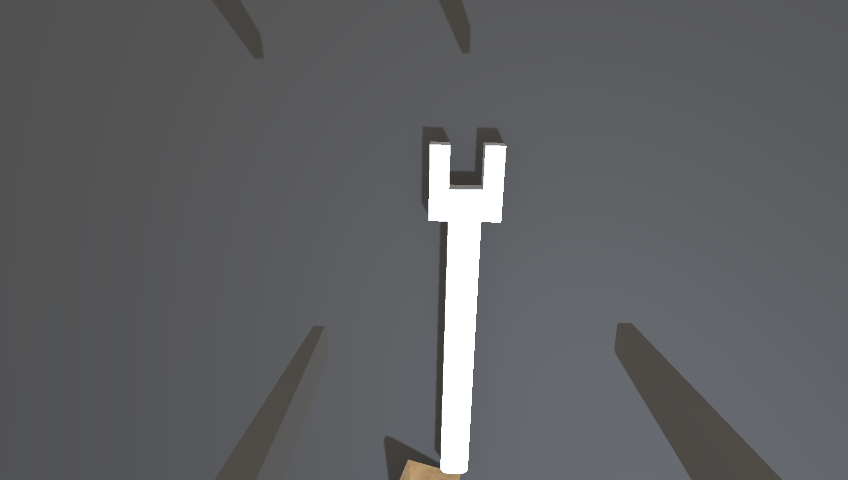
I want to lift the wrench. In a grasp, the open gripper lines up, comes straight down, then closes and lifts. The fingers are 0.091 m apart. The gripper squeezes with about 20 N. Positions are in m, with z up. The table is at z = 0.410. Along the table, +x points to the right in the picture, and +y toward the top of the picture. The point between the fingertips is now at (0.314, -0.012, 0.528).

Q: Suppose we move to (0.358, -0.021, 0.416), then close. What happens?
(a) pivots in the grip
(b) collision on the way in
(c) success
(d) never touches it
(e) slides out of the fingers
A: b
